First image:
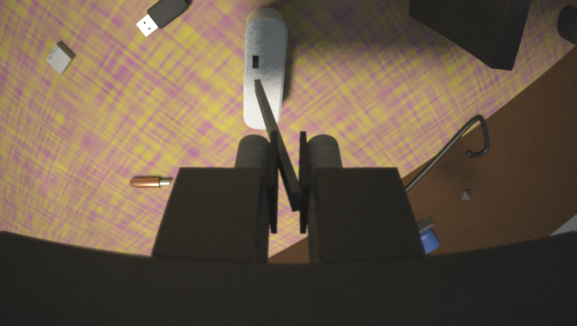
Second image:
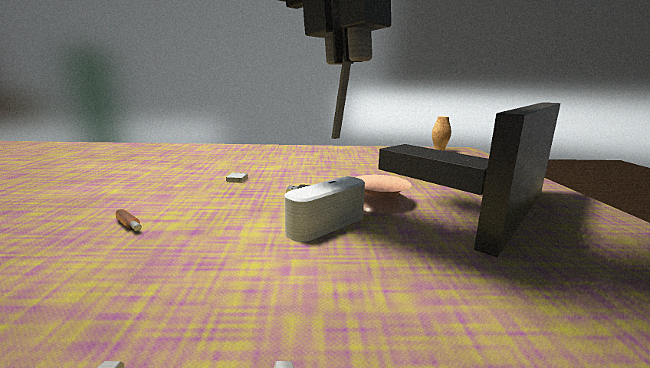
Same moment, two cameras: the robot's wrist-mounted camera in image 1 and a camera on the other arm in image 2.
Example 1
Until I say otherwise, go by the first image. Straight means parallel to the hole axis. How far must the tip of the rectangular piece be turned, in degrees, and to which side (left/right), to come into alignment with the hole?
7 degrees, right
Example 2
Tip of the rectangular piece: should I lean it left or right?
Right.
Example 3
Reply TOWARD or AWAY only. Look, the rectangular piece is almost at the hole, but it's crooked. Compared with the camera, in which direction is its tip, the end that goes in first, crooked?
AWAY
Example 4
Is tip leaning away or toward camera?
away
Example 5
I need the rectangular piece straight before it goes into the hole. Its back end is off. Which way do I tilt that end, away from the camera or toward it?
Away from the camera.
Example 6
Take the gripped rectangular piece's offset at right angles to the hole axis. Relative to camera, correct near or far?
Far
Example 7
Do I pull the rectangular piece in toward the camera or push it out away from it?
Push it out away from the camera, 1.4 mm.
